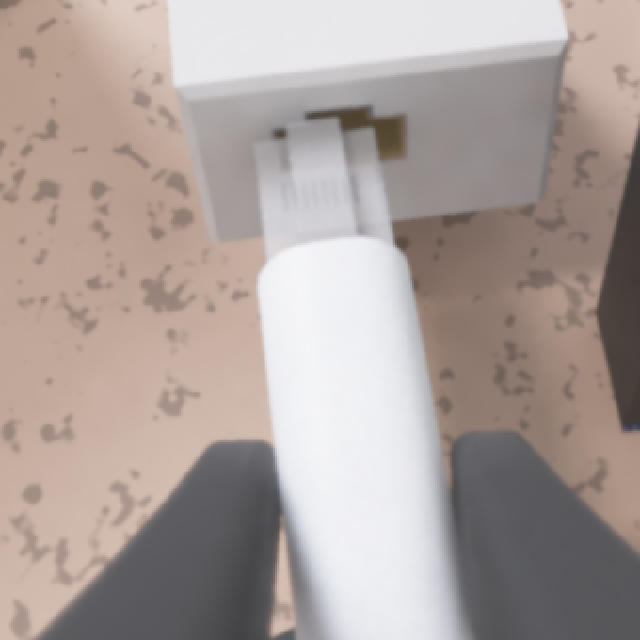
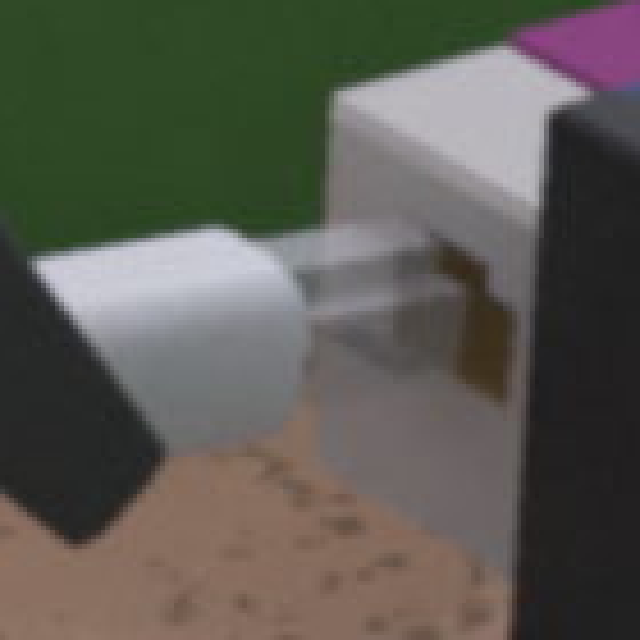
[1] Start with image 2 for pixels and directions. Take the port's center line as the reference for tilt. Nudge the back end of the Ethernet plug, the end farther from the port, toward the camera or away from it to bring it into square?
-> Away from it

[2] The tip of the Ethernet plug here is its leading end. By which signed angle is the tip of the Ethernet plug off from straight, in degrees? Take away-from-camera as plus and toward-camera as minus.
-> +3°

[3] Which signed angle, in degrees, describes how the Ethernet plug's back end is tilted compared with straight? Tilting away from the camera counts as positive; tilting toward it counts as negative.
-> -3°

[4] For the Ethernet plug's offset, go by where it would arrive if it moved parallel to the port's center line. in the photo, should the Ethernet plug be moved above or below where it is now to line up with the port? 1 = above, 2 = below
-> 2

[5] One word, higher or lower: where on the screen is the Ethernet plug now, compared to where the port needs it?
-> higher

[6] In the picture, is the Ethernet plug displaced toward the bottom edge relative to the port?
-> No

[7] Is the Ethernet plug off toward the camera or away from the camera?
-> away from the camera

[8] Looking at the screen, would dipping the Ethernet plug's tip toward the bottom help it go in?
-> No

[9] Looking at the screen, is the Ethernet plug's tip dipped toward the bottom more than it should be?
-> Yes
